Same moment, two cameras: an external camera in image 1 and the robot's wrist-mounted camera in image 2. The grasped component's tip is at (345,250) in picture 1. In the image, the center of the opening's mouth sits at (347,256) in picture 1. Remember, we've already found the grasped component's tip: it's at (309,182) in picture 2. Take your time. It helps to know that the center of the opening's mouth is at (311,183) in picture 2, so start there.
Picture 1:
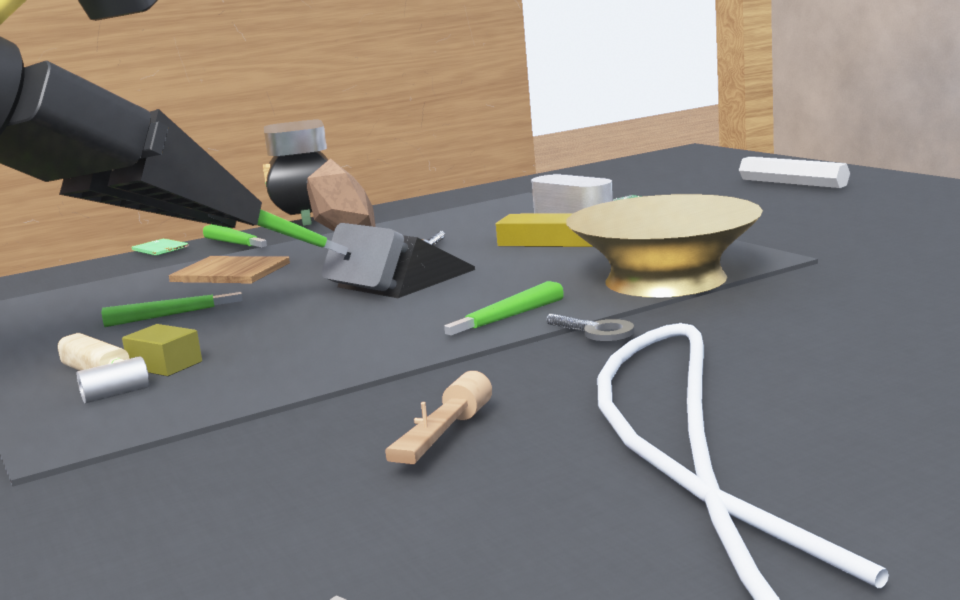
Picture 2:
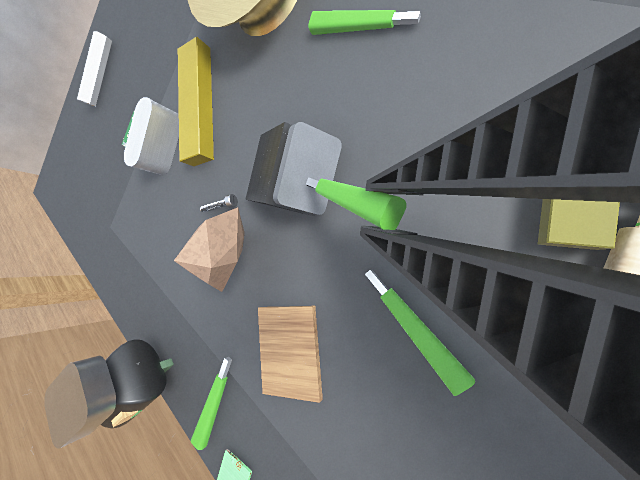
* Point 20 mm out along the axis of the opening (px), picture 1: (319,243)
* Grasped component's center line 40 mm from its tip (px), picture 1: (280,225)
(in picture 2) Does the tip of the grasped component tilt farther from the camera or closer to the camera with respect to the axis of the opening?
Farther
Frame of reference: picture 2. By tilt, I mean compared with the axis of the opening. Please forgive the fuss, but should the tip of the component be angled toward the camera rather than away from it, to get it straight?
Yes
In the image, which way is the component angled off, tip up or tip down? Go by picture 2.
Tip up
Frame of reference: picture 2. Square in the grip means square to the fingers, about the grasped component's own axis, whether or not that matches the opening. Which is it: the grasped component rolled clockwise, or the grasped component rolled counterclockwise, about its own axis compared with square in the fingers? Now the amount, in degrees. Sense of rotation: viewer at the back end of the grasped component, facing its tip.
Can't tell exactly from this view: somewhere between 25° clockwise and 8° counterclockwise. I'd look again from closer, or from another side.
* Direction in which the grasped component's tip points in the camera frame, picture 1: [0.74, 0.29, 0.61]
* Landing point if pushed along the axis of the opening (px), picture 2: (307,182)
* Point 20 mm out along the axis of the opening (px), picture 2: (328,182)
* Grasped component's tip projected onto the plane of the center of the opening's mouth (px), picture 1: (348,252)
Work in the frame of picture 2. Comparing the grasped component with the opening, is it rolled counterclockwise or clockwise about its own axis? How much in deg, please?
Hard to tell from this view: somewhere between 20° clockwise and 13° counterclockwise. A closer look or another angle would help.
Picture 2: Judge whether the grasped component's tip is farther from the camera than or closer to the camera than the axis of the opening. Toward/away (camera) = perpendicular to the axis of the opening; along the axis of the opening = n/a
Closer
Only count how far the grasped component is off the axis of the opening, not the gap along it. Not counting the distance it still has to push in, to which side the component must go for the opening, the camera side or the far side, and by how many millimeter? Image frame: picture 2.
To the far side, 1.9 mm.
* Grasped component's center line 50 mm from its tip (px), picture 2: (360,201)
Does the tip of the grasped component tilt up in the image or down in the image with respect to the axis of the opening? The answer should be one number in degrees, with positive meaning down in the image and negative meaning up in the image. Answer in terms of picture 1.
-3
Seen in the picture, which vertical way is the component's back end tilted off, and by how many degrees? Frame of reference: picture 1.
Down, 3°
